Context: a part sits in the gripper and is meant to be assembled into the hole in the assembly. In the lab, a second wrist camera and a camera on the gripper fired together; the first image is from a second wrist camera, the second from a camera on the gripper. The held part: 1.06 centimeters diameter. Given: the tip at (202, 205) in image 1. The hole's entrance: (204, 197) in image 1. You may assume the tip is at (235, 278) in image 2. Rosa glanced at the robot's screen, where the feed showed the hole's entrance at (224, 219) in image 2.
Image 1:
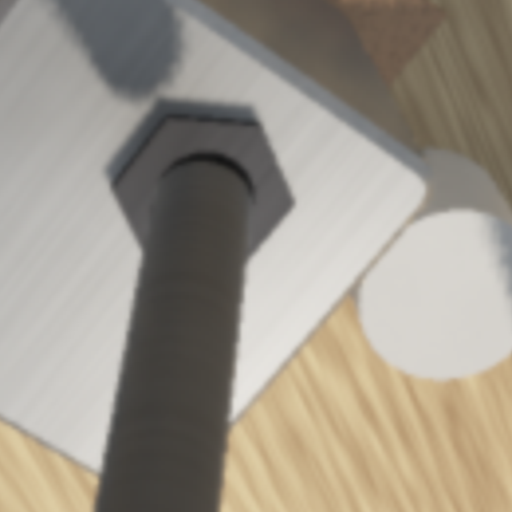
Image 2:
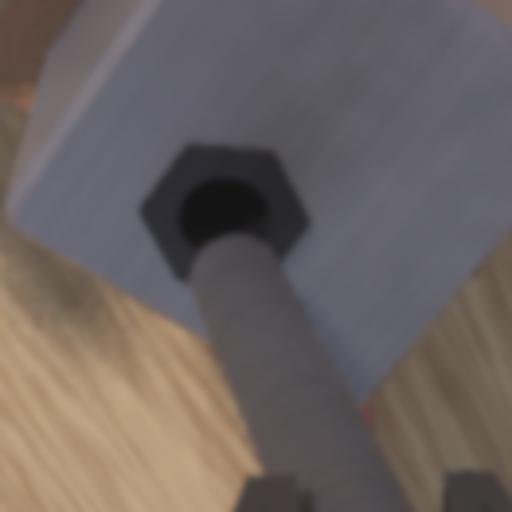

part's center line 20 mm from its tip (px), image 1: (185, 318)
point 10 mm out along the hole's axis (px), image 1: (214, 237)
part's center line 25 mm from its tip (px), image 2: (276, 366)
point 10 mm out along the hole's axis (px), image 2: (223, 259)
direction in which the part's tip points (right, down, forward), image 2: [-0.19, -0.38, 0.90]
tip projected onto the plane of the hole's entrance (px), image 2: (235, 242)
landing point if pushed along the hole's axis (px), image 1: (193, 171)
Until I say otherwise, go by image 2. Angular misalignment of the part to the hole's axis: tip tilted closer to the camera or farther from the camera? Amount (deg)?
8° farther
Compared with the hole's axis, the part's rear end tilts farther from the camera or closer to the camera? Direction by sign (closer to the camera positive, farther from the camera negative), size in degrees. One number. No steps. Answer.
8
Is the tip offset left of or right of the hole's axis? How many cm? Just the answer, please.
0.14 cm right
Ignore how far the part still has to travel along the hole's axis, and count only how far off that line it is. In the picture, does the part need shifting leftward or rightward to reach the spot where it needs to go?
It needs shifting leftward.
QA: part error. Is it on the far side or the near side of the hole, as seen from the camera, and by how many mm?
Far side, 3.1 mm
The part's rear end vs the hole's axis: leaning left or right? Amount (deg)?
10° right
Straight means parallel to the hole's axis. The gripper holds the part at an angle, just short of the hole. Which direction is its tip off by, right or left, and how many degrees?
Left, 10 degrees
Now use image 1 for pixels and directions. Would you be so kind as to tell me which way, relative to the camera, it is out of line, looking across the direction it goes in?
Toward the camera
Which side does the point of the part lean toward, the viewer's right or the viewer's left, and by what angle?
The viewer's right, 12°
